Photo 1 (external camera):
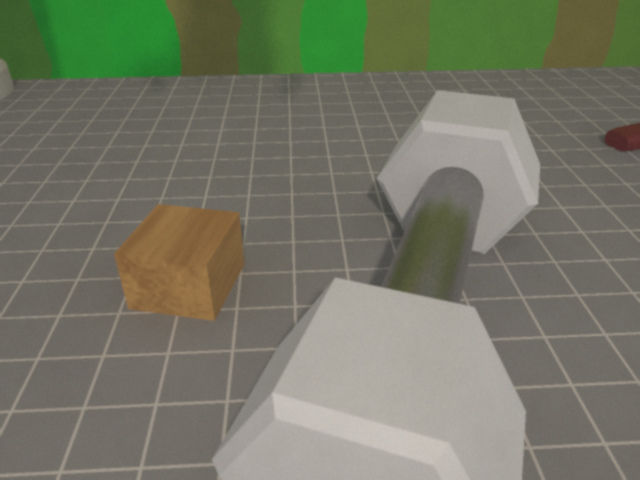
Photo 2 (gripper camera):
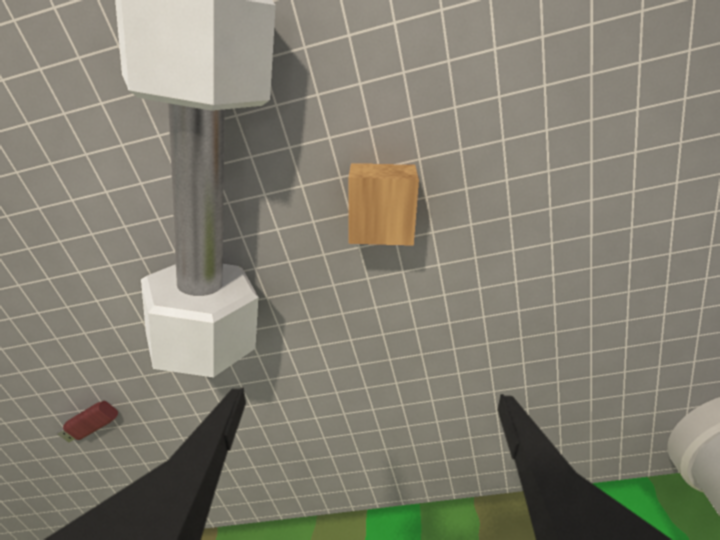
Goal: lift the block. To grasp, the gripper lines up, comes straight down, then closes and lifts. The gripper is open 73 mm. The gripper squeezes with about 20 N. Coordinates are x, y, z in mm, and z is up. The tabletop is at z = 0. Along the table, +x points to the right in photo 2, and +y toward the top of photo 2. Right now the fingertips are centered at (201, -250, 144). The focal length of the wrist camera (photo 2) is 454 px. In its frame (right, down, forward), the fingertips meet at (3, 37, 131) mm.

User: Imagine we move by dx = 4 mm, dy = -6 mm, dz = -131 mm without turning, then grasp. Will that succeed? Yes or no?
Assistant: Yes

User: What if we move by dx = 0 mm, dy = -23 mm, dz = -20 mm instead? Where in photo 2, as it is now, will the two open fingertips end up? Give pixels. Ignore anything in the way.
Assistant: (267, 400) and (475, 405)

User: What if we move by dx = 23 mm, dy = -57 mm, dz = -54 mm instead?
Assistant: (340, 402) and (502, 406)

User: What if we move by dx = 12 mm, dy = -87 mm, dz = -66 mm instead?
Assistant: (322, 426) and (466, 430)

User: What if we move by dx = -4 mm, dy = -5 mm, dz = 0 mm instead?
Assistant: (234, 407) and (482, 414)
